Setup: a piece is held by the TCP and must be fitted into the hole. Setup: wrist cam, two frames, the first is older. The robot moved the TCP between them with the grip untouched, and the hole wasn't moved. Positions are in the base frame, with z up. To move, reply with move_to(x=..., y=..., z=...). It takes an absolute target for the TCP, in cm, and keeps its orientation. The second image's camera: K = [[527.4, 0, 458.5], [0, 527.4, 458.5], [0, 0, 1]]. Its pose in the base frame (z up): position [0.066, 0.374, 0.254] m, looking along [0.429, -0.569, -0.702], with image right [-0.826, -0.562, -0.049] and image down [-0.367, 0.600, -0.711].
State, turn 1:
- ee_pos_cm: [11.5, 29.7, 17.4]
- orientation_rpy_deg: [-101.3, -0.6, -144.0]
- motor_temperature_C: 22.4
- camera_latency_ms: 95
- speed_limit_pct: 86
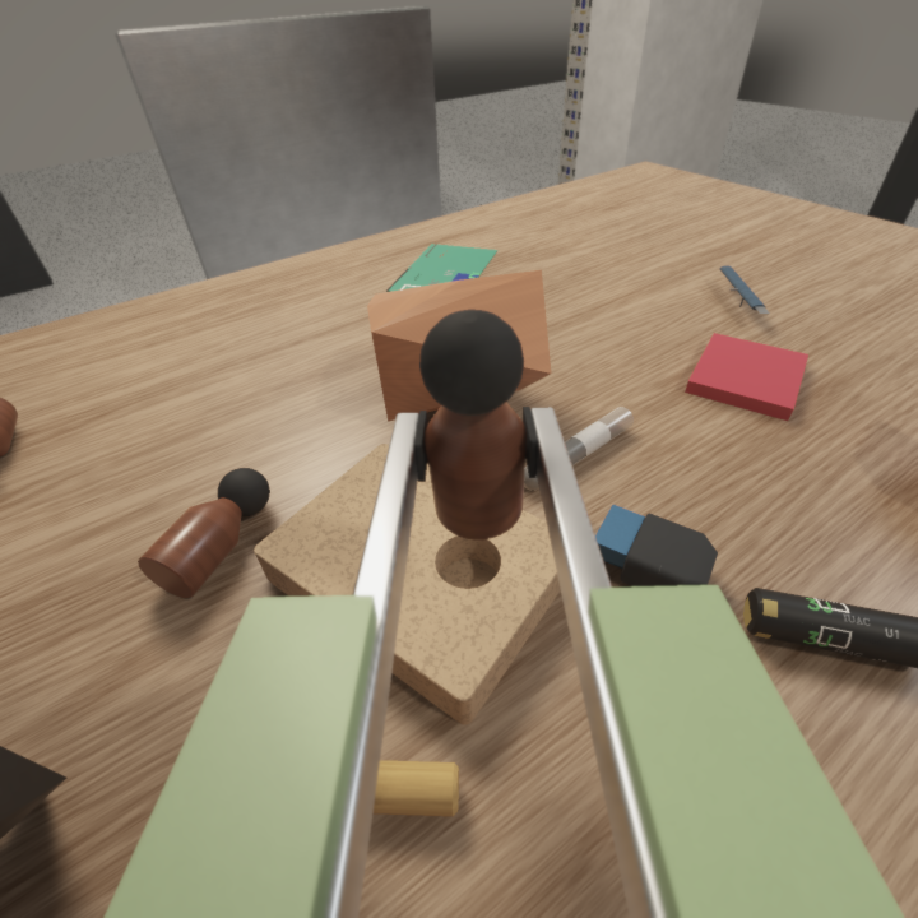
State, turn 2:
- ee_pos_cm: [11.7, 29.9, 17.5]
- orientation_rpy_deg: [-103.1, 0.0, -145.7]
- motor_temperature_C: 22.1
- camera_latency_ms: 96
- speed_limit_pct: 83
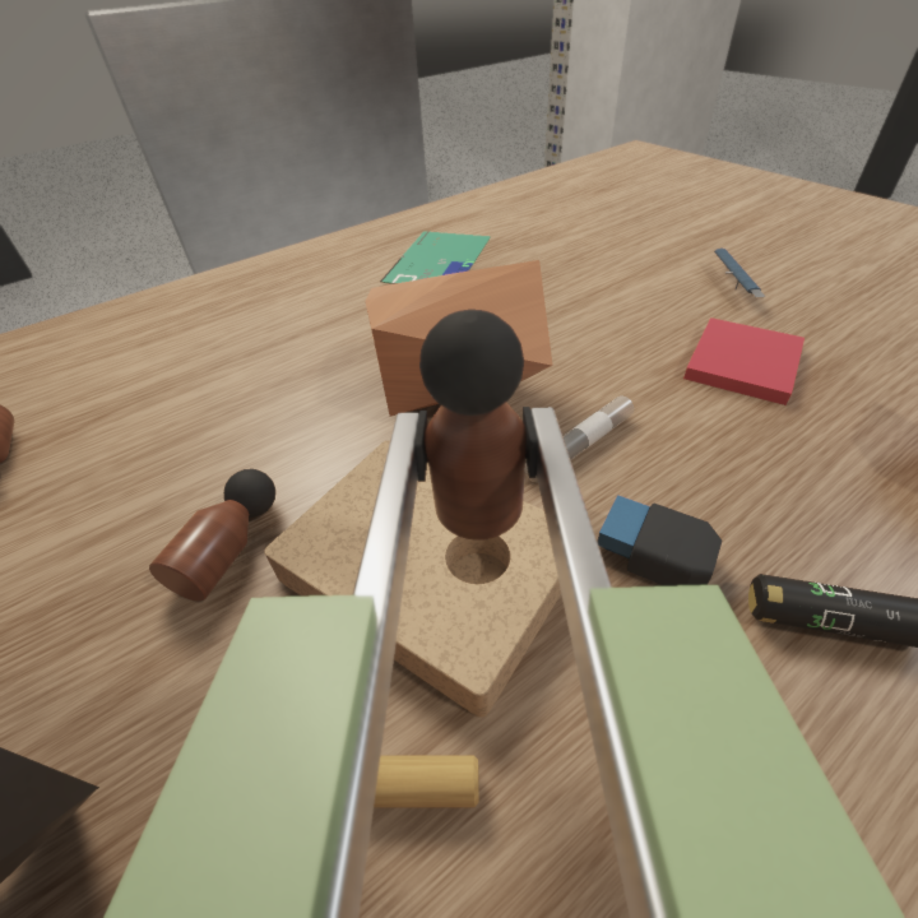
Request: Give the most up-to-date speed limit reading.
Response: 83%
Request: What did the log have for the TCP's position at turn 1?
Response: [11.5, 29.7, 17.4]
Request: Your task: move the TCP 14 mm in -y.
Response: move_to(x=11.7, y=28.5, z=17.5)
